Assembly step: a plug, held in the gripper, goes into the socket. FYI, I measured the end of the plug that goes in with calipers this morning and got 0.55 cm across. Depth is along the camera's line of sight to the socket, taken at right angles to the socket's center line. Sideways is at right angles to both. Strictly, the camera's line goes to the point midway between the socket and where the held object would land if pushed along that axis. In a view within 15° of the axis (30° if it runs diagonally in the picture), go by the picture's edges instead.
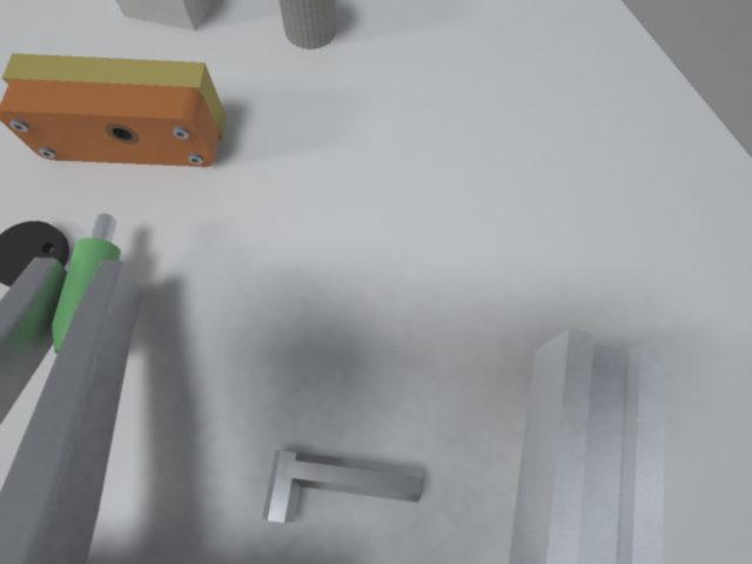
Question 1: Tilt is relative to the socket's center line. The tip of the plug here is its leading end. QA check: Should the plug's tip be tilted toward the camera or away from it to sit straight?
The tip should be tilted 6° toward the camera.

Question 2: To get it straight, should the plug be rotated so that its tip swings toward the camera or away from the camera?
Toward the camera

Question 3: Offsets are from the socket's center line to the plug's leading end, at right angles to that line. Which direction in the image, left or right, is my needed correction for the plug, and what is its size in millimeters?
Left, 2.0 mm

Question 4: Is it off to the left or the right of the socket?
right

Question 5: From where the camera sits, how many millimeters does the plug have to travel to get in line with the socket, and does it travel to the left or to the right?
2.0 mm, to the left

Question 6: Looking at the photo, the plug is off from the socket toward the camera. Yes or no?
No

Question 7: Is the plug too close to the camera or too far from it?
Too far
